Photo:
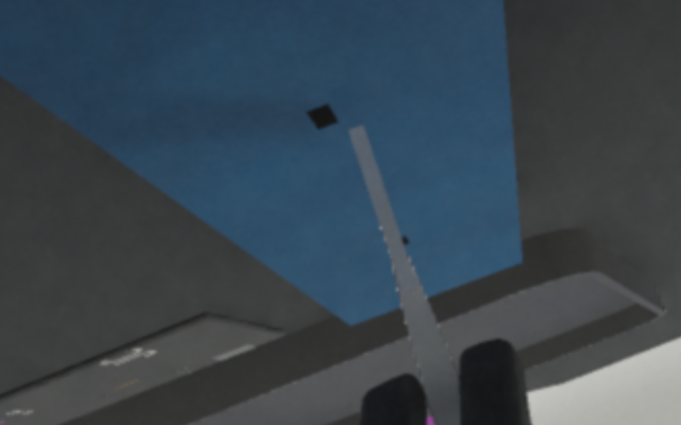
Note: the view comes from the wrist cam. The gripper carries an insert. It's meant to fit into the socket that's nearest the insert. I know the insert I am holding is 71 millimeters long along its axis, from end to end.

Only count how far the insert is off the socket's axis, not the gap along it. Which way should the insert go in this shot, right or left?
It should go left.
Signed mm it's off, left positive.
-2.3 mm
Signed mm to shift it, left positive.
2.3 mm
